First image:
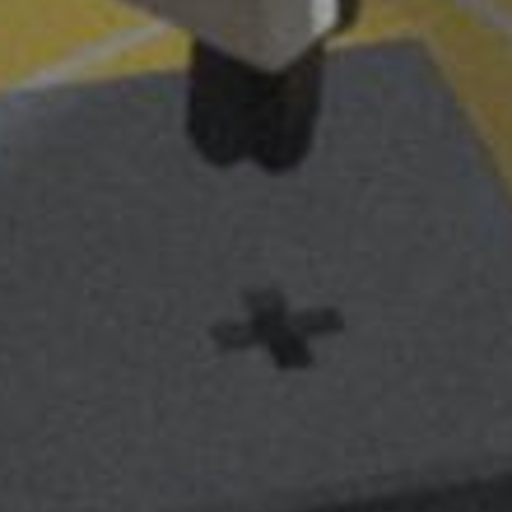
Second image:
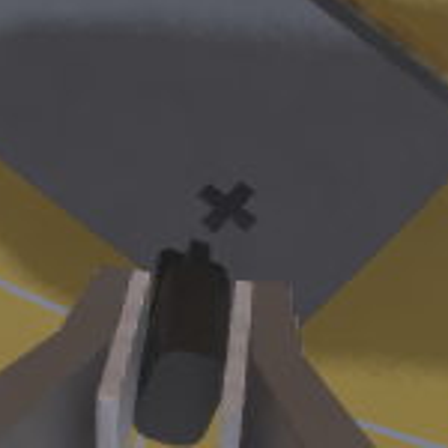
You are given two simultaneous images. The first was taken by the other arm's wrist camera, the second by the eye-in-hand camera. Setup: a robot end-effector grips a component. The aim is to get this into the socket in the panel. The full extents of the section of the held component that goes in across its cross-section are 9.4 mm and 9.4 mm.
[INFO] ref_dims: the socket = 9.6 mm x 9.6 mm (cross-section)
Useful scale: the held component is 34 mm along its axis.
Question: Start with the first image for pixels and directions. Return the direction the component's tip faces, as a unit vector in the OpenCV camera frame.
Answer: [-0.17, 0.76, 0.62]
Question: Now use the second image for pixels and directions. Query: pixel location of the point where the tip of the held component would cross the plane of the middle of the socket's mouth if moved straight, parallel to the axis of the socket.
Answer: [201, 206]
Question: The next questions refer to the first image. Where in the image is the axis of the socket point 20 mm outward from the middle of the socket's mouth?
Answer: [284, 101]
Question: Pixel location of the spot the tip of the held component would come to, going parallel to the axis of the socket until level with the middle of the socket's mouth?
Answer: [247, 356]
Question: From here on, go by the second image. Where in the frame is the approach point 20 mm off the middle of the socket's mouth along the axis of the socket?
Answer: [219, 268]
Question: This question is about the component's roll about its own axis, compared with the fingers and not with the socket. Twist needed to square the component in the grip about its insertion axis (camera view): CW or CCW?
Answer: CCW
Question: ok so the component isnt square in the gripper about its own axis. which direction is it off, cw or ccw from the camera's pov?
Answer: cw
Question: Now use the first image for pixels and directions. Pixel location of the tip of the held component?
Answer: [251, 147]
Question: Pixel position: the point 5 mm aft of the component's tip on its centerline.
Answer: [255, 86]
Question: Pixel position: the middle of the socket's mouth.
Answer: [278, 328]
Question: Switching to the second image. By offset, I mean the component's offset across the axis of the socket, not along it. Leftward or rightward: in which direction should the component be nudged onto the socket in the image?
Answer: Rightward
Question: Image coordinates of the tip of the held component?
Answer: [190, 261]
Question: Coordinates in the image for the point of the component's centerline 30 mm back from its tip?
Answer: [182, 379]
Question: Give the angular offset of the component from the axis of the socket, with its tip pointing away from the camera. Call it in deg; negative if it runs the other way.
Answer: 0
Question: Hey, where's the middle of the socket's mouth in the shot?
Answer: [227, 207]
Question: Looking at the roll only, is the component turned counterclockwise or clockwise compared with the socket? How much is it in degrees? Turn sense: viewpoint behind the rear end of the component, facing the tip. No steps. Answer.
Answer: counterclockwise, 20 degrees
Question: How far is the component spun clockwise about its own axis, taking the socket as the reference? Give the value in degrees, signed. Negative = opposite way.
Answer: -20
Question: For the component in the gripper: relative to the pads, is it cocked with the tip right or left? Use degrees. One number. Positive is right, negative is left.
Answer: -3
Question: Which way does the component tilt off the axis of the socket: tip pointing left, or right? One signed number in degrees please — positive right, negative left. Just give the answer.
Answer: -3
